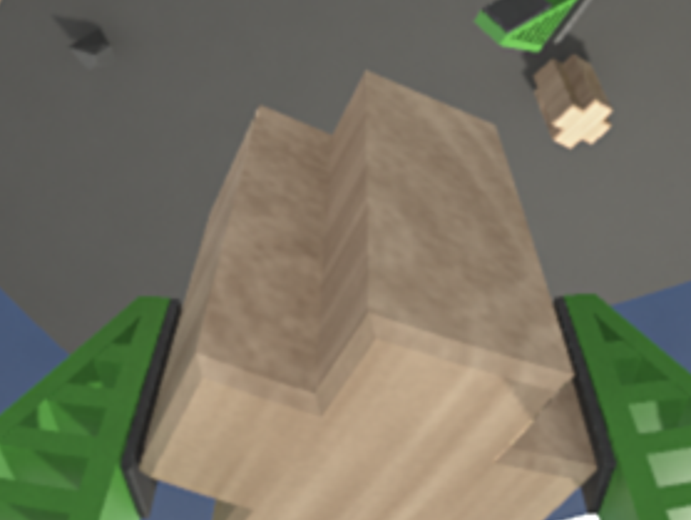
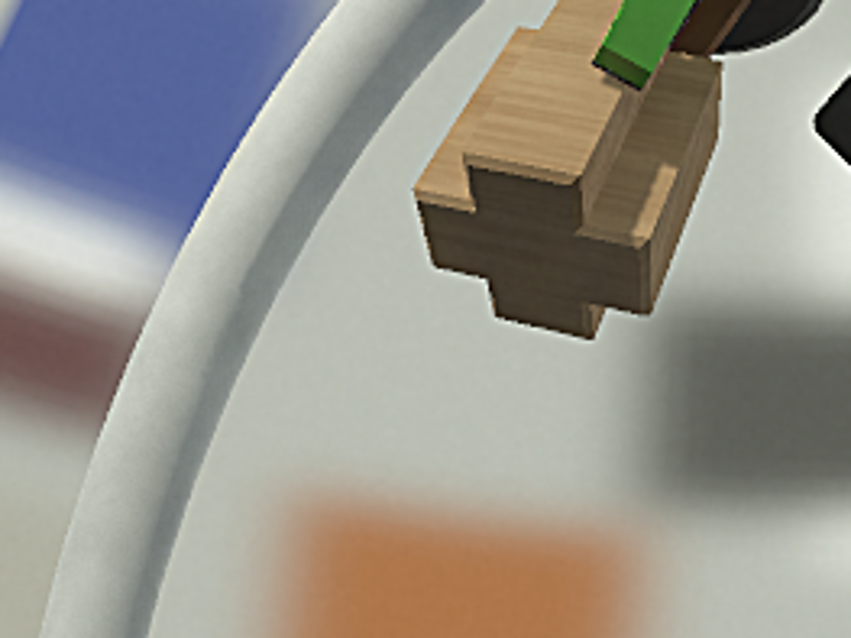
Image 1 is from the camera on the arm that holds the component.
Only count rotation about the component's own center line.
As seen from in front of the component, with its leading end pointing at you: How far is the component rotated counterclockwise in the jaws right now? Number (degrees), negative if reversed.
26
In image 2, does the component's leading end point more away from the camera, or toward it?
Toward
